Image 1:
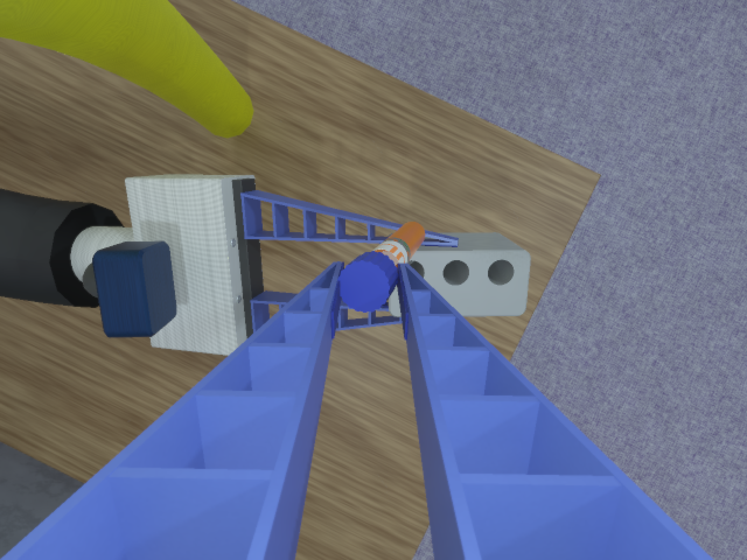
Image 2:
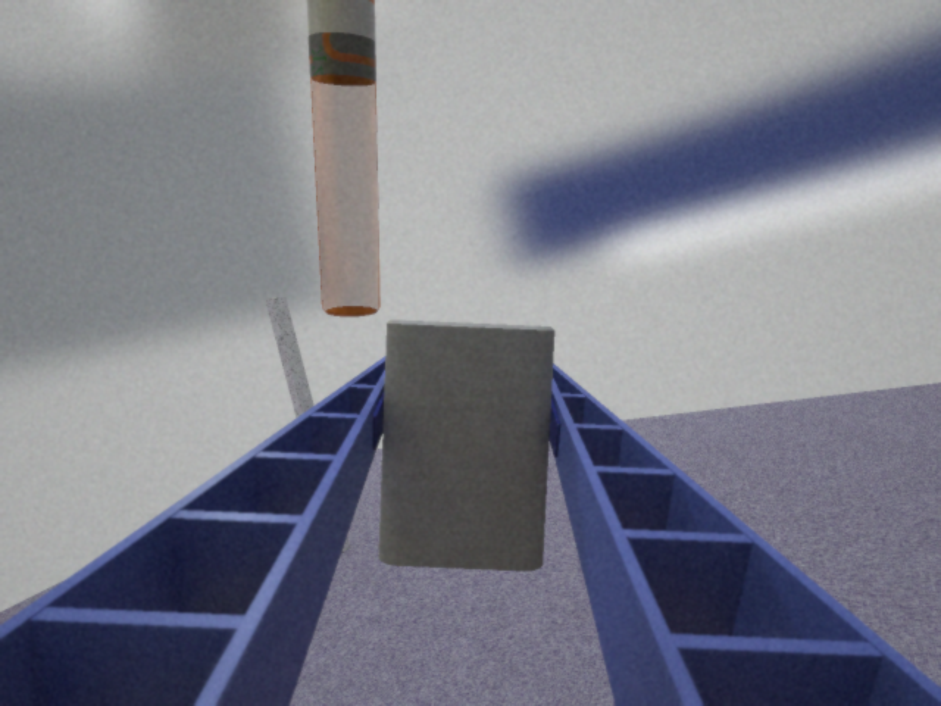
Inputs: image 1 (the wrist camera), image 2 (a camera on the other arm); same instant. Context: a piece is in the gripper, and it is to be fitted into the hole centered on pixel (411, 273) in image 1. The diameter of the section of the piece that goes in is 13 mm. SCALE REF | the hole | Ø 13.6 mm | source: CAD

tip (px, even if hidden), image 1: [412, 234]
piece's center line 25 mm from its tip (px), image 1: [403, 243]
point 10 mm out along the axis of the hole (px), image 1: [413, 278]
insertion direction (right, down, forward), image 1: [0.00, -0.28, 0.96]
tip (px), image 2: [351, 311]
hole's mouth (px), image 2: [442, 321]
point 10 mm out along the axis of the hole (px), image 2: [444, 277]
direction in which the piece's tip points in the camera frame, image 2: [-0.03, 0.96, 0.29]
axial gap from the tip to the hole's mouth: 1.5 mm
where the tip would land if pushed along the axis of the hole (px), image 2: [351, 317]
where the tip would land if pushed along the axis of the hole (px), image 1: [412, 233]
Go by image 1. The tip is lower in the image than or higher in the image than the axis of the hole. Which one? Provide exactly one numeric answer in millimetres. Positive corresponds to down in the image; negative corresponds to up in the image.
-20.6
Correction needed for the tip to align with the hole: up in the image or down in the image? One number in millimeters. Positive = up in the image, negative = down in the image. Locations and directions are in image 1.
-20.6
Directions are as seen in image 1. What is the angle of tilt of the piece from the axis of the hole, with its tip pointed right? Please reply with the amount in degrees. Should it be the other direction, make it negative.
+14
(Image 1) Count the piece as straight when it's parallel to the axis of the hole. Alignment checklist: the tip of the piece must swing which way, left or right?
left
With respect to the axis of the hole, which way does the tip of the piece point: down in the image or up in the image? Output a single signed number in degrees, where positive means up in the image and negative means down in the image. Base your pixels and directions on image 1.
-1
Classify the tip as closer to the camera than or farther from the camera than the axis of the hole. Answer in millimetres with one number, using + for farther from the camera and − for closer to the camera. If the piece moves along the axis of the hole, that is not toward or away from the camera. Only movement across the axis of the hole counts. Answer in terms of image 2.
+2.8
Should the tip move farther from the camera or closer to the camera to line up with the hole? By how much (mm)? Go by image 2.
2.8 mm closer
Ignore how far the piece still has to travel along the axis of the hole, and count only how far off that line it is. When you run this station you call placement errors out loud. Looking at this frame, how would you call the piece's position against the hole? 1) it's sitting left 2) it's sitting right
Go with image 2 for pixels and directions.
1
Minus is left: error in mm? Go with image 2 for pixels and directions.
-20.4 mm
